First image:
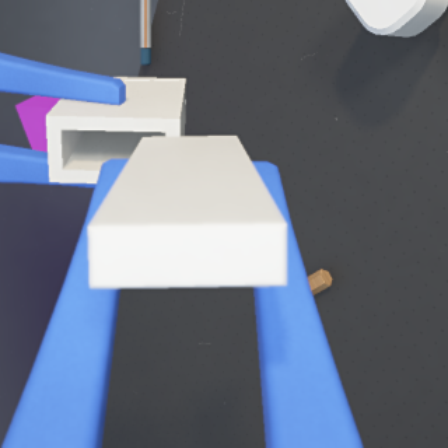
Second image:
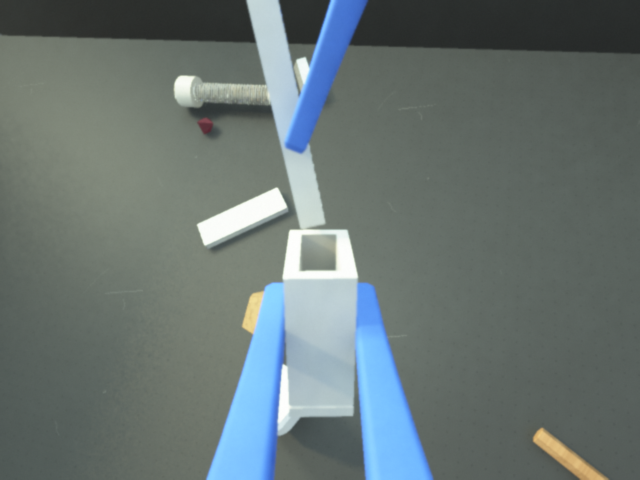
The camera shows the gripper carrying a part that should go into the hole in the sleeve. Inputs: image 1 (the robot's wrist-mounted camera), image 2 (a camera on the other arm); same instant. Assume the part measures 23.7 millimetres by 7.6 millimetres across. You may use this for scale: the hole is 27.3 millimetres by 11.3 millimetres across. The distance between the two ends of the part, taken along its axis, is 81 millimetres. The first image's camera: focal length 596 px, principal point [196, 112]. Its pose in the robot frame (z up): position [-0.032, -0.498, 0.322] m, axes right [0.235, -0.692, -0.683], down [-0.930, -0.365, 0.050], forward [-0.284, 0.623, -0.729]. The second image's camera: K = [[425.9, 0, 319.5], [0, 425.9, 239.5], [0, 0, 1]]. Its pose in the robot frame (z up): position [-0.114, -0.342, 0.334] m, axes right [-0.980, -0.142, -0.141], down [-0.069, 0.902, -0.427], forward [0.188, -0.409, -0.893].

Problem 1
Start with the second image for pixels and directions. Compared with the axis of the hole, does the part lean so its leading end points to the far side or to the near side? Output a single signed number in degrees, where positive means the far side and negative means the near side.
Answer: -1.2
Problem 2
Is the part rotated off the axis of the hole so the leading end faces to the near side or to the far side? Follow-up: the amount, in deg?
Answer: 1.2° to the near side
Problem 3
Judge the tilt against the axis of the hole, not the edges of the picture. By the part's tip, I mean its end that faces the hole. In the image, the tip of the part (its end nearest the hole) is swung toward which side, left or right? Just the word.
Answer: right
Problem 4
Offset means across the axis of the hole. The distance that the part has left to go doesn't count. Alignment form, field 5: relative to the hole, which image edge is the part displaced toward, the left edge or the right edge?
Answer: Left edge
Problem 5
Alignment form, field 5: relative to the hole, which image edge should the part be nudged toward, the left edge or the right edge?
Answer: Right edge
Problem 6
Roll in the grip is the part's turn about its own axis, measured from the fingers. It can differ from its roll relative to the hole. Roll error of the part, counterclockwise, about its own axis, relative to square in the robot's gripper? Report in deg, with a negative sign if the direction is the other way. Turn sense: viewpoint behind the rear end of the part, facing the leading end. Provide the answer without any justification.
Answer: 1.9
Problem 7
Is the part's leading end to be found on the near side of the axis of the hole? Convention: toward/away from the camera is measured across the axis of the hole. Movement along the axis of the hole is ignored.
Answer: No
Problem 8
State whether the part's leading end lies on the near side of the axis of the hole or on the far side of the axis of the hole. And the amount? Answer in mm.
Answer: 20.1 mm to the far side
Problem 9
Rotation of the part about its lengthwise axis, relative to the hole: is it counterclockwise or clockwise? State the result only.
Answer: Counterclockwise
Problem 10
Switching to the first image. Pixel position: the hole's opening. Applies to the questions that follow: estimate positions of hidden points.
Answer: [113, 151]
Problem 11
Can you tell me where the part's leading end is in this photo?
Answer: [190, 150]
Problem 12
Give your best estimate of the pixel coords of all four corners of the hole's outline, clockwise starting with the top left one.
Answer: [60, 129], [165, 132], [165, 172], [62, 169]
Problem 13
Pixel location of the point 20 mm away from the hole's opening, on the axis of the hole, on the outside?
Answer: [100, 181]
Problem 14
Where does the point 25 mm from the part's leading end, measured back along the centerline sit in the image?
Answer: [189, 169]
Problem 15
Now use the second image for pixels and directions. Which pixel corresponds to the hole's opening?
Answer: [319, 250]
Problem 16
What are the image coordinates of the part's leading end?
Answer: [312, 216]
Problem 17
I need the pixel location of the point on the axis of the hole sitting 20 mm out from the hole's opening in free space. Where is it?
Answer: [318, 182]
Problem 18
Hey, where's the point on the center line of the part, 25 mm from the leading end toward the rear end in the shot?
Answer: [295, 140]
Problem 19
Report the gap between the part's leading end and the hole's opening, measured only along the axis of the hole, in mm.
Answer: 3.8
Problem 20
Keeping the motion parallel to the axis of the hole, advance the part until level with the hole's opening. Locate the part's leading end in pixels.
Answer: [312, 227]
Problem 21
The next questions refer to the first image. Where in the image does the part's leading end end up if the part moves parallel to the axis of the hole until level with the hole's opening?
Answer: [190, 145]
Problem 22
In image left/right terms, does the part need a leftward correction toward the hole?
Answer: Yes
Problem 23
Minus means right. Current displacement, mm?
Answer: -19.1 mm
